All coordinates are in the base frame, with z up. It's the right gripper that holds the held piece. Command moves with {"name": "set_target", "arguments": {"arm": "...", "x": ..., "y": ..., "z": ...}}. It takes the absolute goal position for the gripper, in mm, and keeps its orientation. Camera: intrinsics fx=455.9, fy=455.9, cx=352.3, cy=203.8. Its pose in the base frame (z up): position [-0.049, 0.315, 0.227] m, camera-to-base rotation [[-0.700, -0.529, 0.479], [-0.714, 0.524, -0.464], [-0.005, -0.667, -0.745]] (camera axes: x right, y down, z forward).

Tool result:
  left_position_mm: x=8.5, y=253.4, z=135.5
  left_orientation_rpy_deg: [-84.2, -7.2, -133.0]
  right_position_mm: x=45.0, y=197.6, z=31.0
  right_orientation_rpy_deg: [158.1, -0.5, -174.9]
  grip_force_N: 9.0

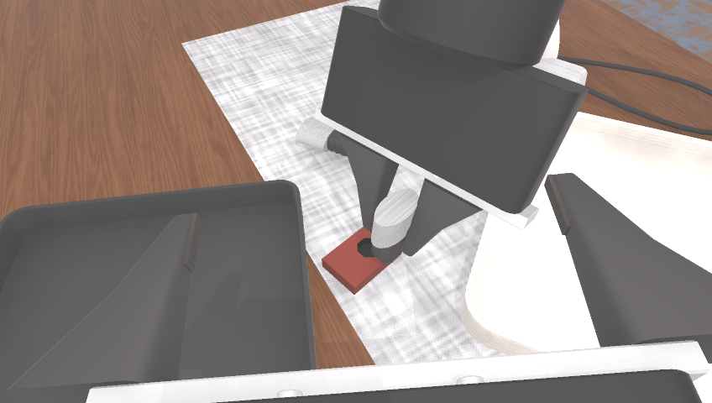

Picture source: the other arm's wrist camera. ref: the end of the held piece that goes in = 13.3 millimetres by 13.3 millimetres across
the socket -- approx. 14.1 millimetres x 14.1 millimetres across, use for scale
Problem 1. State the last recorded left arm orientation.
[-84.2, -7.2, -133.0]
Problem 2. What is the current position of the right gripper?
x=45.0, y=197.6, z=31.0
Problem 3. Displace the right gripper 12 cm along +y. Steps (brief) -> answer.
Now at x=45.0, y=197.6, z=31.0
Move by x=0.0, y=120.0, z=0.0
x: 45.0 + 0.0 = 45.0
y: 197.6 + 120.0 = 317.6
z: 31.0 + 0.0 = 31.0
=> {"name": "set_target", "arguments": {"arm": "right", "x": 45.0, "y": 317.6, "z": 31.0}}
